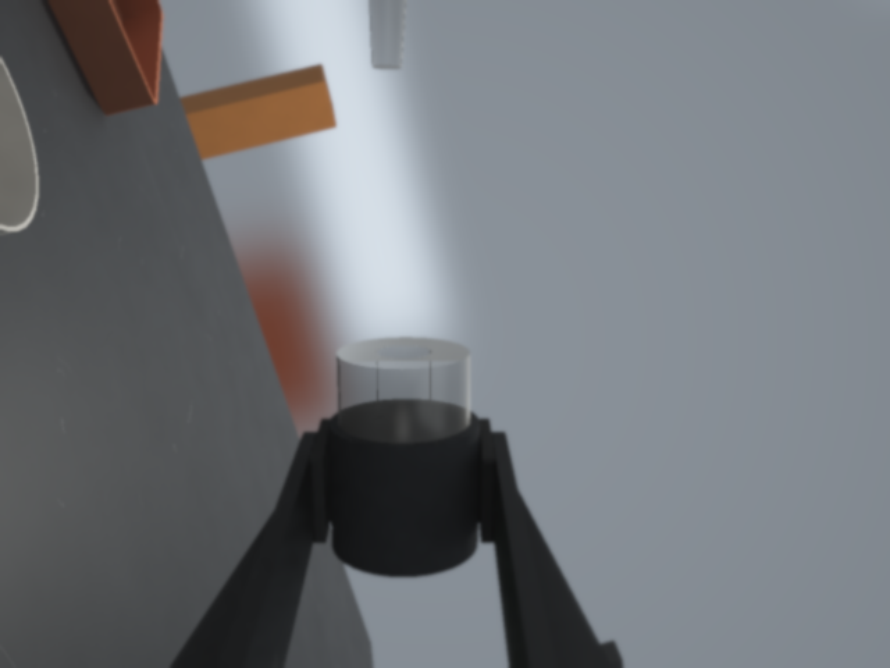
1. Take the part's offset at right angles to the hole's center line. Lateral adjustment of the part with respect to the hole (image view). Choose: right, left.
Right
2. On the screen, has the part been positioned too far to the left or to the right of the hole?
It has been positioned too far to the left.
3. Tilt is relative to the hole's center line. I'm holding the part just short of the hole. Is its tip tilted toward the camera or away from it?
Toward the camera.
